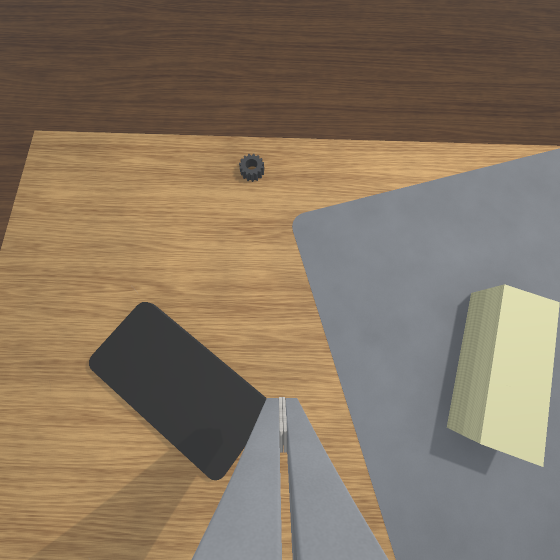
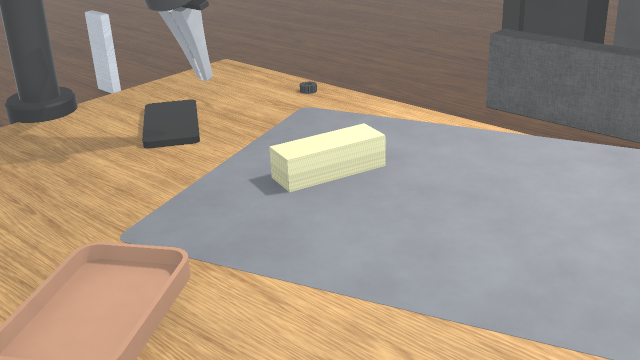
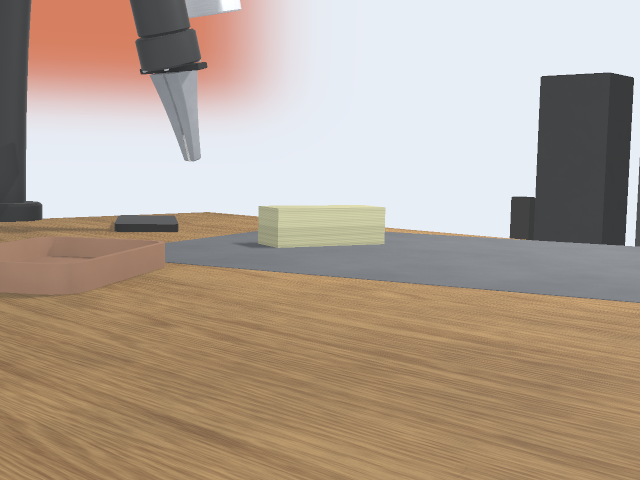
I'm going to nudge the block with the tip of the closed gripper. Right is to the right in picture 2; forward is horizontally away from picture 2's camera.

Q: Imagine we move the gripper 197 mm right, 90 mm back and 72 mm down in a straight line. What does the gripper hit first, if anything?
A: The block
